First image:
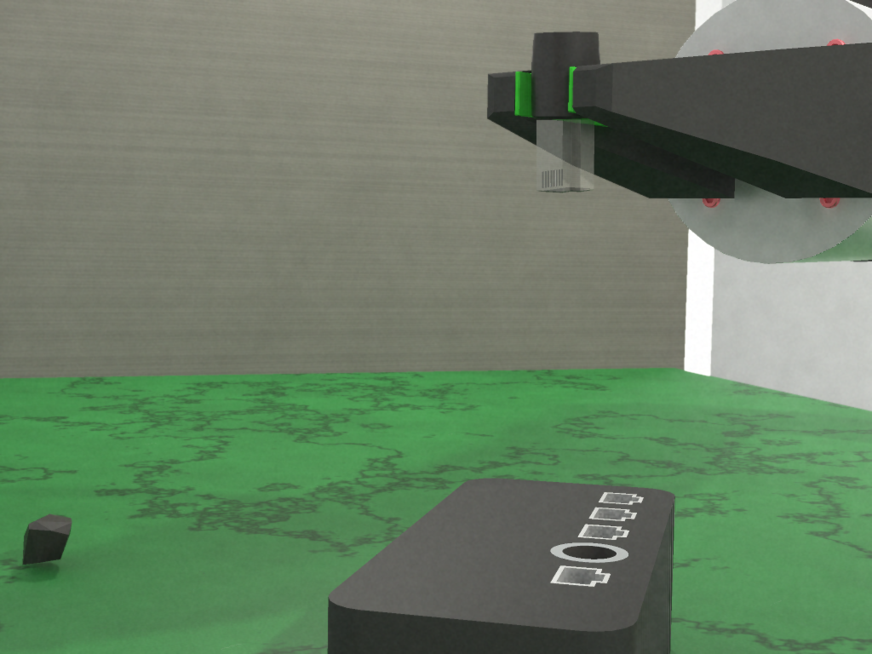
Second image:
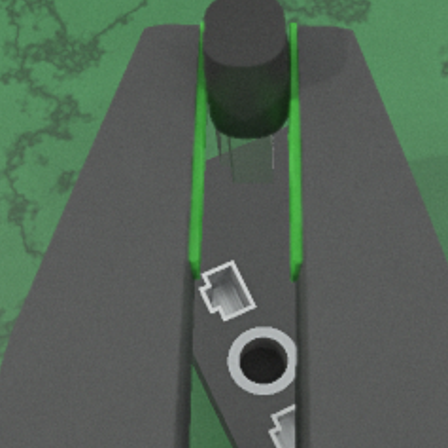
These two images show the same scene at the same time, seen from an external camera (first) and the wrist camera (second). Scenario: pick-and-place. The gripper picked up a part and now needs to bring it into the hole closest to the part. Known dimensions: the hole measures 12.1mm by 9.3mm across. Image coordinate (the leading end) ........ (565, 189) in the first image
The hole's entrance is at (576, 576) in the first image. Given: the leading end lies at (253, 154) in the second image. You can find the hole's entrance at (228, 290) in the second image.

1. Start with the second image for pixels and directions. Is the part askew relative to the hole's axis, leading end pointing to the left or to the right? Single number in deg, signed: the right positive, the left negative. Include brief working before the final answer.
Leading end at (253, 154)
30 mm back along its center line: (244, 38)
If it were straight, that would be at (258, 59)
The difference has a component of 13.5 px to the left
At about 7.27 px/mm, that's 13.5 / 7.27 = 1.9 mm
Its upper end leans asin(1.9 / 30) = 4° that way, so its leading end points to the right
Answer: 4
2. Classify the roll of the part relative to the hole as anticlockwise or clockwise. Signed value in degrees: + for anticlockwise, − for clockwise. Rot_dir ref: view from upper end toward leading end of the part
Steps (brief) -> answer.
Across its leading end, its midline runs from (227, 154) to (279, 153)
Matched to the hole, that would run from (229, 164) to (276, 143)
So it's rolled about 26° clockwise
Answer: -26
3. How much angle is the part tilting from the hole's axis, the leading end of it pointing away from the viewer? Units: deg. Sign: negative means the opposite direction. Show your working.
If it were straight, the part would be seen about 25° from end-on
It's seen about 32° from end-on
Its upper end leans 32 - 25 = 7° away from the viewer, so its leading end points toward the viewer
Answer: -7
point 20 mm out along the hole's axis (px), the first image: (579, 483)
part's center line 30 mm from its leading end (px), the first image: (566, 44)
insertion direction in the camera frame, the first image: [-0.02, 1.00, 0.07]
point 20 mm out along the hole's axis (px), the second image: (228, 268)
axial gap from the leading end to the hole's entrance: 82.3 mm
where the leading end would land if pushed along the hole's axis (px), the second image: (246, 286)
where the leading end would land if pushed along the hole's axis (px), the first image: (556, 572)
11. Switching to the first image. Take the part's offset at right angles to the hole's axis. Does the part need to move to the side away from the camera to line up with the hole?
No
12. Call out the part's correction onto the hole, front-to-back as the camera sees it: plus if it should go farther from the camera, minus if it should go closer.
-1.7 mm
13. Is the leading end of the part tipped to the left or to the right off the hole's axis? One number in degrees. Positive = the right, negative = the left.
1
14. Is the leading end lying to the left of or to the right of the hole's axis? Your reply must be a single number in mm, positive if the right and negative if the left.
-4.4
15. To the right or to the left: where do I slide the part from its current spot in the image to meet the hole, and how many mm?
To the right, 4.4 mm
